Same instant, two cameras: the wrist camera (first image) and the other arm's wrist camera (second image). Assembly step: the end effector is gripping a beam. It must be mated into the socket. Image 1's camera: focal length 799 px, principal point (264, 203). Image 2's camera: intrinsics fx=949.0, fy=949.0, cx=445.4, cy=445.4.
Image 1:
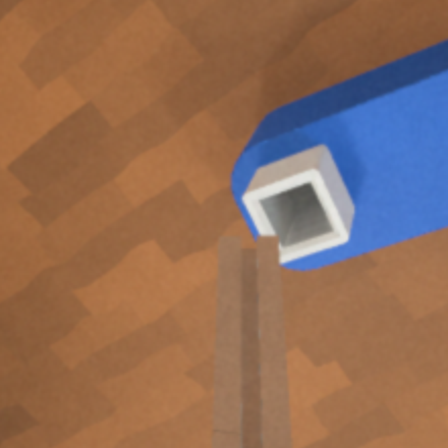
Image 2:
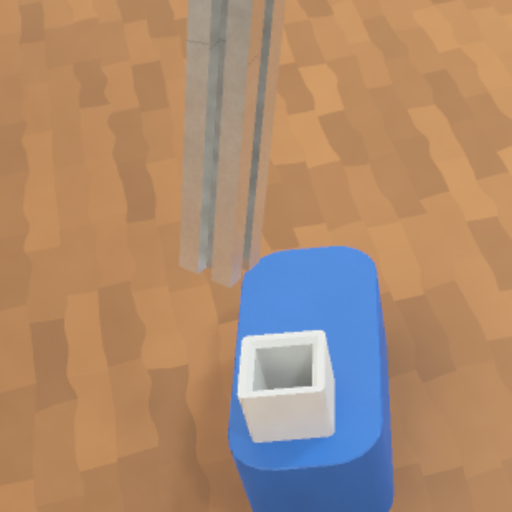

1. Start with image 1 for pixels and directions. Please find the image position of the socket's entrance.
(295, 218)
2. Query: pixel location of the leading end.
(249, 258)
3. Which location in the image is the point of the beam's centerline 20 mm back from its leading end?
(250, 344)
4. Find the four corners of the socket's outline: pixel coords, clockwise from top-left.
(257, 202), (310, 183), (333, 233), (281, 251)
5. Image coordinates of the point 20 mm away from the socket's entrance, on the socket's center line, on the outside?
(278, 265)
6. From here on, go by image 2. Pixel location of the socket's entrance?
(282, 363)
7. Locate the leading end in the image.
(219, 264)
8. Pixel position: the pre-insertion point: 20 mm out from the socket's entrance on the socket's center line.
(262, 287)
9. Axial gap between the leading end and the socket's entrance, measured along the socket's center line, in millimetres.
27.4 mm
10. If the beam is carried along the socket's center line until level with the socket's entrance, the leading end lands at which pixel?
(251, 370)
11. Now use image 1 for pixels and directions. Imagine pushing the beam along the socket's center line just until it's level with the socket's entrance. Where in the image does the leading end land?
(277, 194)
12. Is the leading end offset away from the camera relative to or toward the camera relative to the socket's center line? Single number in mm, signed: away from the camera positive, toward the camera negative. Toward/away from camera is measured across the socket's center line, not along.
-3.4
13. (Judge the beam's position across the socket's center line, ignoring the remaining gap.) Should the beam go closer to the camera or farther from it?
Farther
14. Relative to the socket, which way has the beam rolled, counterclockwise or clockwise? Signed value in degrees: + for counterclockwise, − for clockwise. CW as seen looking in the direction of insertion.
-26
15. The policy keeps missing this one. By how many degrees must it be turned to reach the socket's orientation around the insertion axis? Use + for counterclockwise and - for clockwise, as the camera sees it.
26°
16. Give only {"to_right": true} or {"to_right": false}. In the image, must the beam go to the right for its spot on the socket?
{"to_right": true}
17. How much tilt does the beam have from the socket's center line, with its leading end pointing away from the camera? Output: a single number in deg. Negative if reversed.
-7
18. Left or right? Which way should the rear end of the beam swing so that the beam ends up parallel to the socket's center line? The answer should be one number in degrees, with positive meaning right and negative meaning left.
-15
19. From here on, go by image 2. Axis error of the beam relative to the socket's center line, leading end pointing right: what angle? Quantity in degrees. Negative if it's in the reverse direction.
-17
